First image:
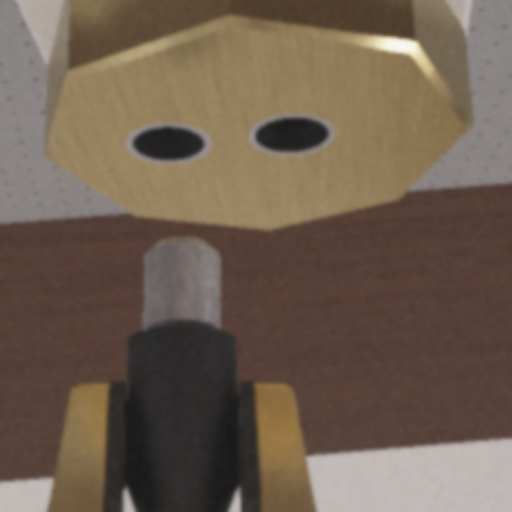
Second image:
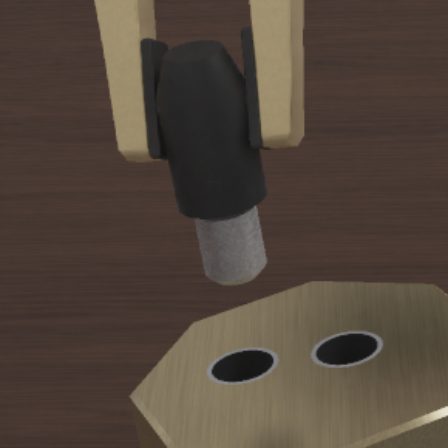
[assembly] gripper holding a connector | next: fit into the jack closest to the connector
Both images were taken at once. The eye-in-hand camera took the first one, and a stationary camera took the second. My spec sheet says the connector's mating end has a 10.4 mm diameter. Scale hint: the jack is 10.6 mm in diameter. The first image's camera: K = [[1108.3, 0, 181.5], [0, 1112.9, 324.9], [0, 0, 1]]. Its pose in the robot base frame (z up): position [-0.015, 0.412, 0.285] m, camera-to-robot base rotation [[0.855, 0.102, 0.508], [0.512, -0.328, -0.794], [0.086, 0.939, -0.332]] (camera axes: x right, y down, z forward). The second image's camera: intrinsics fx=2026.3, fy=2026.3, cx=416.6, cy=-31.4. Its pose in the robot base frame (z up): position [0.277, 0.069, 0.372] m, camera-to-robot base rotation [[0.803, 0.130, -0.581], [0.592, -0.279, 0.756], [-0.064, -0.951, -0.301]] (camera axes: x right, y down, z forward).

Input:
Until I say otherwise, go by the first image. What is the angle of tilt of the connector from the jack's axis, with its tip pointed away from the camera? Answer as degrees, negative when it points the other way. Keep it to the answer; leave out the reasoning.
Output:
0

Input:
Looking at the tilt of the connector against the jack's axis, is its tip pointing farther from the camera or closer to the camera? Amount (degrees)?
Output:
0°

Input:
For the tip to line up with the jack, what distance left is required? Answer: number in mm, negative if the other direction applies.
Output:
2

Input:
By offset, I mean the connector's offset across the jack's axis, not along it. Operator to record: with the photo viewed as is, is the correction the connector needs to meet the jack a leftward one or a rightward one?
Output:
Leftward

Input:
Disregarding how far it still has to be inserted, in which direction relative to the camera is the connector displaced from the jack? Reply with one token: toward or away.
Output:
toward

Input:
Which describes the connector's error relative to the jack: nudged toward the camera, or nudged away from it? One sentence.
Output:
It's nudged toward the camera.

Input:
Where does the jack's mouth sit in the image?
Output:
(168, 143)

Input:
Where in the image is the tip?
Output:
(182, 246)

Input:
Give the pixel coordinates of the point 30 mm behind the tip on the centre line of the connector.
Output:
(182, 459)

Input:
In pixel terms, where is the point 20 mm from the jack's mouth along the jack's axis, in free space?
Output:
(168, 272)

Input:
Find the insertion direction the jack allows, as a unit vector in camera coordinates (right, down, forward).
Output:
[0.00, -0.95, 0.32]

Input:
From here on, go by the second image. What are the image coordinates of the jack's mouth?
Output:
(242, 366)

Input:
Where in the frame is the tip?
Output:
(237, 275)

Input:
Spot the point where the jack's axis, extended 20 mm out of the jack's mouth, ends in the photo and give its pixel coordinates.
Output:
(221, 259)

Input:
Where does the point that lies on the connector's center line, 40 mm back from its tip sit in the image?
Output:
(193, 52)

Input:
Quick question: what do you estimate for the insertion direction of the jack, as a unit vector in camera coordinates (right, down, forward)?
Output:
[0.15, 0.94, 0.30]

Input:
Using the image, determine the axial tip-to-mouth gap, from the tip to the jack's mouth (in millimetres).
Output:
17 mm

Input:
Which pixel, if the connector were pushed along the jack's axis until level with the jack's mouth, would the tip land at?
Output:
(254, 362)

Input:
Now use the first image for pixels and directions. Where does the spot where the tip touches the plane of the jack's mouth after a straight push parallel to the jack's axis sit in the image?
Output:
(182, 140)

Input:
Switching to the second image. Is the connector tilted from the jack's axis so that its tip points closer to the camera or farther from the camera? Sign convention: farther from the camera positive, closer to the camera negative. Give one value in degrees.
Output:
0

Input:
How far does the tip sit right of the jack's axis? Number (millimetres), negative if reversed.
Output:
2

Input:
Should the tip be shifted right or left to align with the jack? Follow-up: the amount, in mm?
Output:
left, 2 mm
